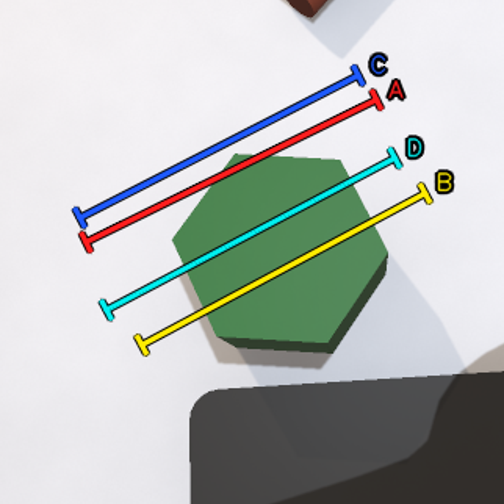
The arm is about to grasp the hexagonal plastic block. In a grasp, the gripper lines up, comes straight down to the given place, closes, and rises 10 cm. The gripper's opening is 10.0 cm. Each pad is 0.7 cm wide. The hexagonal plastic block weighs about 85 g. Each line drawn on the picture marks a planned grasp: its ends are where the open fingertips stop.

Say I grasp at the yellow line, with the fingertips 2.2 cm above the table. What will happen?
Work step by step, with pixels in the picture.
Open fingertips: (141, 345) and (425, 193)
Way in: clear.
The fingers overlap it by 1.3 cm from their tips.
Width at the pads: 5.5 cm
Once gripped, the pads press on it head-on.
Weight: about 85 g
Center of mass: (286, 258), 0.4 cm horizontally from the middle of where it's gripped
The pads can hold that.
Answer: It's held firmly, and lifts cleanly.
